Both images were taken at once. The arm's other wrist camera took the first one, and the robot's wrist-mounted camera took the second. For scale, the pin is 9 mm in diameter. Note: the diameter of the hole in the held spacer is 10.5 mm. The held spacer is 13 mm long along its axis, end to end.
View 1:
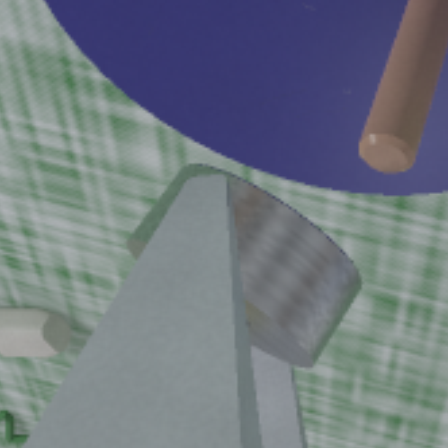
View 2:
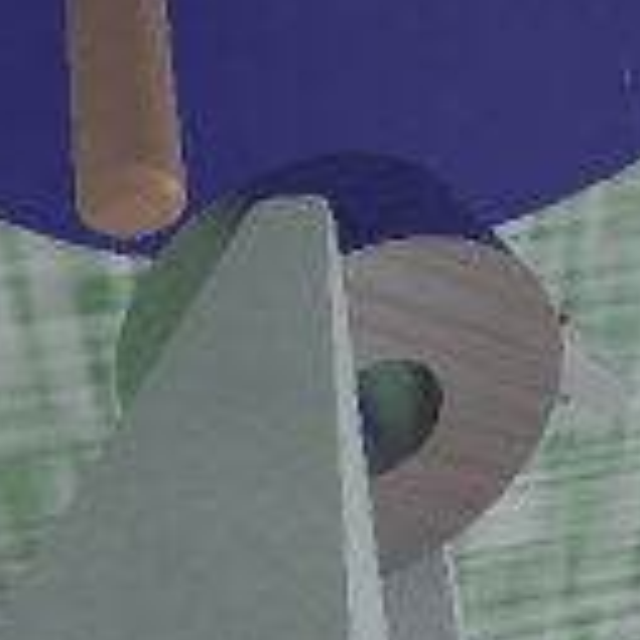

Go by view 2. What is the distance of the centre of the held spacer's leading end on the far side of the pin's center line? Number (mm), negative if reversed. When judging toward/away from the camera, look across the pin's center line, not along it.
-1.8

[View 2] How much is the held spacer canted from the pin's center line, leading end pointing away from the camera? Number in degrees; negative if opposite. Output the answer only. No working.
14.7

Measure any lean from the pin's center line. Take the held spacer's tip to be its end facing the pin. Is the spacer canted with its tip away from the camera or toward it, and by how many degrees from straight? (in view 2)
Tip away from the camera, 14.7°
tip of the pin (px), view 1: [384, 158]
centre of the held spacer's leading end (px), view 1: [271, 228]
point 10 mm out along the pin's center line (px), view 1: [368, 209]
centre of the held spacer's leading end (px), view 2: [309, 324]
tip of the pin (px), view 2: [132, 210]
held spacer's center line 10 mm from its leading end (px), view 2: [360, 395]
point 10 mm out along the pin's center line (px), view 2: [139, 302]
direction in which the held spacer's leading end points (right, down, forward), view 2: [-0.51, -0.41, 0.75]
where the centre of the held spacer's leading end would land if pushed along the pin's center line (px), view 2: [285, 175]
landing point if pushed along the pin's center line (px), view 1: [303, 146]
